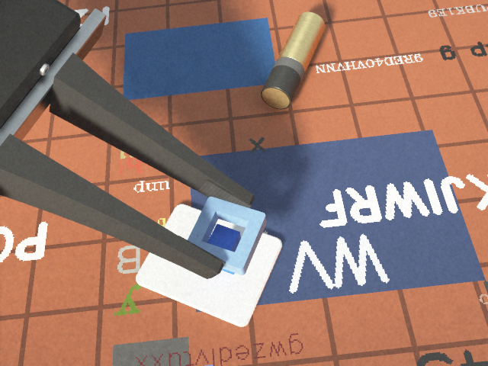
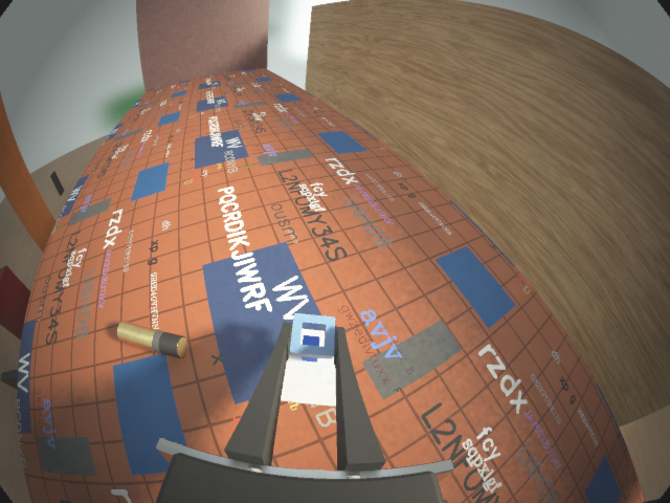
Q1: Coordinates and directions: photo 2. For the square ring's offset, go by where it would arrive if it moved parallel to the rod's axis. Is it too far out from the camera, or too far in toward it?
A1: Too far out from the camera, 2.8 mm.

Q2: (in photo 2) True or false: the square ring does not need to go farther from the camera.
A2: True

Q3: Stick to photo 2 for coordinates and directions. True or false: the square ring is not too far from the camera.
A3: False

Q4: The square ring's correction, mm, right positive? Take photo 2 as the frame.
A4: -1.0 mm

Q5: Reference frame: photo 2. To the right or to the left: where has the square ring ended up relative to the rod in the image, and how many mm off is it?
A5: To the right, 1.0 mm

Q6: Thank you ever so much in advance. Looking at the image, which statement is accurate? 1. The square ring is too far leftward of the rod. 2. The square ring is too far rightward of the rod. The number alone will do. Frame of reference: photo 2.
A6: 2
